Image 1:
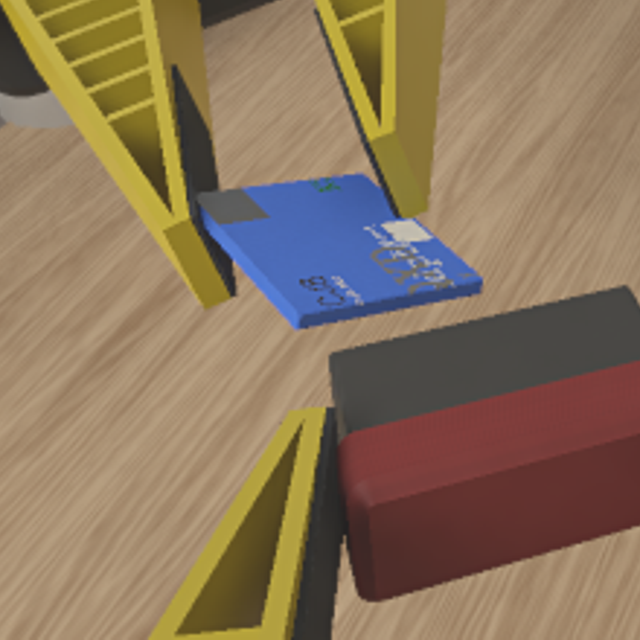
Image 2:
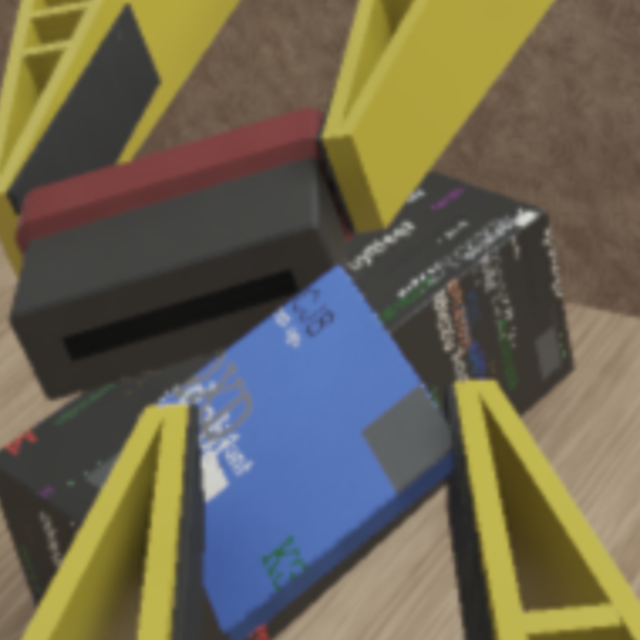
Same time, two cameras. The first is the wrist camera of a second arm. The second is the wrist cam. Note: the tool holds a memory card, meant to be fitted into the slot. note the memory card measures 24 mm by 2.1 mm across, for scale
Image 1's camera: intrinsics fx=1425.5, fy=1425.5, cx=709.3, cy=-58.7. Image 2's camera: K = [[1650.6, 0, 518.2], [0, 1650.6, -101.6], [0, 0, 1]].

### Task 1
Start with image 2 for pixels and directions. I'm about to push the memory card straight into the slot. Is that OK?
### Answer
No. Swing the memory card's rear end 16° to the left and 7° away from the viewer, pivoting on its leading end. Roll it 14° clockwise, as seen from its rear end. Move the memory card 6.7 mm to the left and 4.7 mm away from the viewer. Then push it straight in.

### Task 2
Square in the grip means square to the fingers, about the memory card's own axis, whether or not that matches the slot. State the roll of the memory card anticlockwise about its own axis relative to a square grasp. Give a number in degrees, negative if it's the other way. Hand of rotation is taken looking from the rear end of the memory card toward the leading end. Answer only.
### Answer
+30

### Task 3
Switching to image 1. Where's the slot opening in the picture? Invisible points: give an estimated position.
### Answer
(486, 359)

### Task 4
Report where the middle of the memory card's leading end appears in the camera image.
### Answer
(395, 304)

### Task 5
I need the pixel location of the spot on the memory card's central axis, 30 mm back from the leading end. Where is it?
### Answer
(285, 196)

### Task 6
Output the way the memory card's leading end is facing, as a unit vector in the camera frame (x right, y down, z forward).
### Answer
[0.64, 0.29, -0.71]

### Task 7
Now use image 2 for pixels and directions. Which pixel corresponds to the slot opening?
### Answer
(181, 315)

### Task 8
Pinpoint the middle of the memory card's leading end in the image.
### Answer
(245, 346)

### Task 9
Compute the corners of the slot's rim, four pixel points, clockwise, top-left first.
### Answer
(61, 338), (290, 268), (300, 292), (72, 361)

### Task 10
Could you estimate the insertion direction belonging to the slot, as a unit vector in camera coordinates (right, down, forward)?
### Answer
[-0.13, -0.38, 0.92]

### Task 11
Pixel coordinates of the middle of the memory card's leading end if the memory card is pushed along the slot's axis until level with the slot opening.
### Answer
(247, 279)

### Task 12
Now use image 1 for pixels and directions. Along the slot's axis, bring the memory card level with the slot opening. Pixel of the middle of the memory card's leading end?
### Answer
(414, 362)
